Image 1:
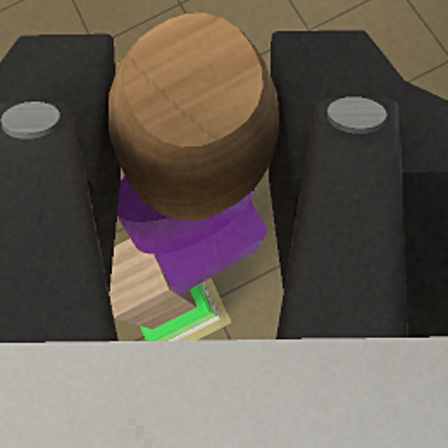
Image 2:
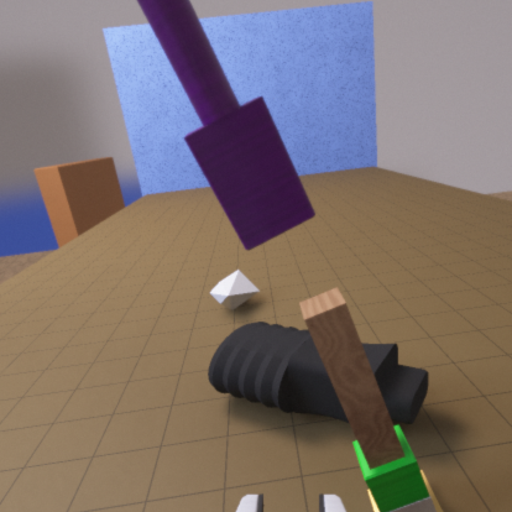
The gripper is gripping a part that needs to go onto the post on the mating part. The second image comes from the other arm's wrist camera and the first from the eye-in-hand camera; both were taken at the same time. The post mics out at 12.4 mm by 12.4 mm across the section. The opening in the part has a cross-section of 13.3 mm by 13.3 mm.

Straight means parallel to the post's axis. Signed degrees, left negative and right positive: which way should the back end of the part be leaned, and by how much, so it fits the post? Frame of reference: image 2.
+3°

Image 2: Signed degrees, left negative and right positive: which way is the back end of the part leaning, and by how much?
-3°

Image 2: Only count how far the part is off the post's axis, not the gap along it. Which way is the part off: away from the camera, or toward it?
toward

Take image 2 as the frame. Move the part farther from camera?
Yes

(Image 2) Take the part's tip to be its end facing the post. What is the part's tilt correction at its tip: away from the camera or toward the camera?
The tip needs 4° toward the camera.

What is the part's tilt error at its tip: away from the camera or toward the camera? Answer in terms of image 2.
The tip is off by 4° away from the camera.

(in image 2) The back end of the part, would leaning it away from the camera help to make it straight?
Yes
